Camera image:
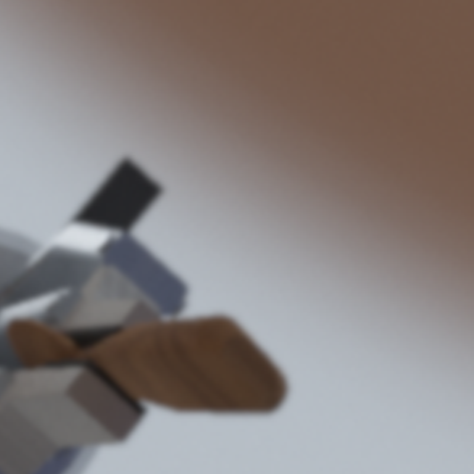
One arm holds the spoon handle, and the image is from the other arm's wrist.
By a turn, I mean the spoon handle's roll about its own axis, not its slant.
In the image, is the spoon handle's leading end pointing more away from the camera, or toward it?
Toward
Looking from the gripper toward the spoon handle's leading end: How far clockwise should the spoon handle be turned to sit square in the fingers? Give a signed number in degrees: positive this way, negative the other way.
5
